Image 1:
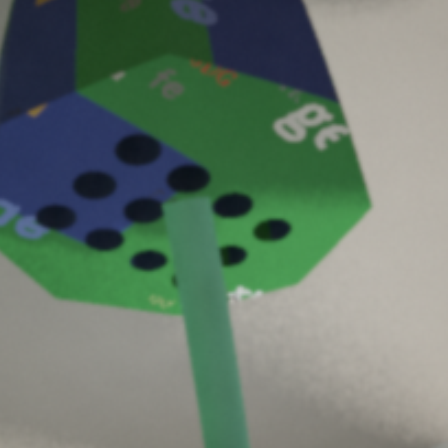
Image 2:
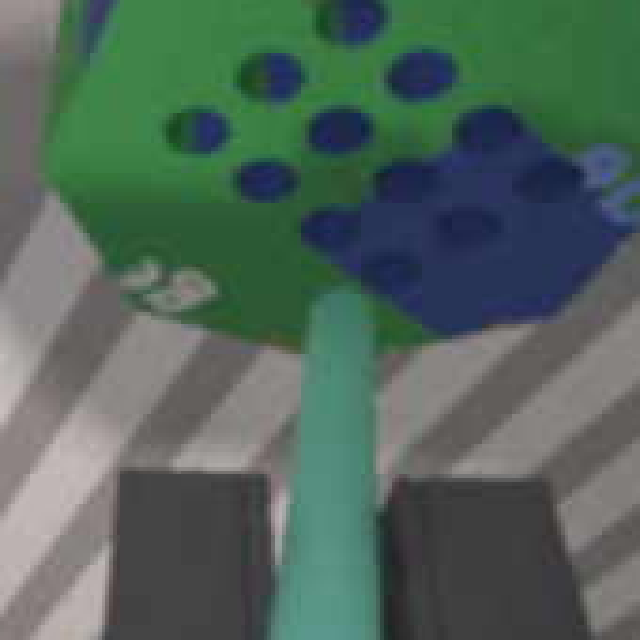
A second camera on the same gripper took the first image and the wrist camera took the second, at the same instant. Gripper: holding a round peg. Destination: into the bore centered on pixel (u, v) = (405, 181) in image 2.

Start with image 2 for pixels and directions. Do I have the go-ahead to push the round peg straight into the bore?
No. Swing the round peg's tail end 33° further from the camera, pivoting on its leading end. Shift the round peg 8 mm to the right and 11 mm nearer to the camera. Then guide it straight in.
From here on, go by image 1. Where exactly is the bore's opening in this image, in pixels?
(144, 211)
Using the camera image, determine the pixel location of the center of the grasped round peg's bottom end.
(185, 202)
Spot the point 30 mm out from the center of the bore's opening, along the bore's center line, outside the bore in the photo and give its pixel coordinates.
(152, 384)
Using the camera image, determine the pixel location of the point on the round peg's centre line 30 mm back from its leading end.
(222, 414)
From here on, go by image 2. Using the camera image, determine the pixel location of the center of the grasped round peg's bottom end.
(341, 317)
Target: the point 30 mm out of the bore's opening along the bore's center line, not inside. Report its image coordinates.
(441, 421)
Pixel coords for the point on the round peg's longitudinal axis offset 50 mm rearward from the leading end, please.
(330, 539)
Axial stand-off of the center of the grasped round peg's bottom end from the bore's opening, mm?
8 mm
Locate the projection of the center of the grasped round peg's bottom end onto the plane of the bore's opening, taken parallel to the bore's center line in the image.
(336, 258)
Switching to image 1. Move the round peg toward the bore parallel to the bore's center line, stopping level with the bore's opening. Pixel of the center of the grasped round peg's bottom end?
(181, 157)
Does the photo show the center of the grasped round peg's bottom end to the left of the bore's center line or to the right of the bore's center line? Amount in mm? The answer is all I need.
Right, 6 mm
